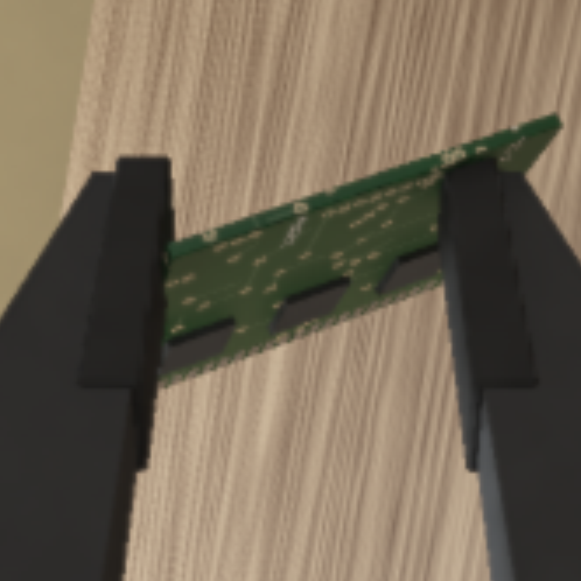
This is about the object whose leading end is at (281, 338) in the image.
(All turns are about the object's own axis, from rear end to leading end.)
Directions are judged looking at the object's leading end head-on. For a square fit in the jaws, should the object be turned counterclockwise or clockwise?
Counterclockwise
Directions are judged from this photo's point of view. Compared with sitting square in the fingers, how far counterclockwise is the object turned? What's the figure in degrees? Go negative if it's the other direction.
+24.9
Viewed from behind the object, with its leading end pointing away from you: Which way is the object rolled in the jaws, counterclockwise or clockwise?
Counterclockwise
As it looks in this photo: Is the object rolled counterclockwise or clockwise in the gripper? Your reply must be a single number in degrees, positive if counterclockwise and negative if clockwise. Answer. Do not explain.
+24.9
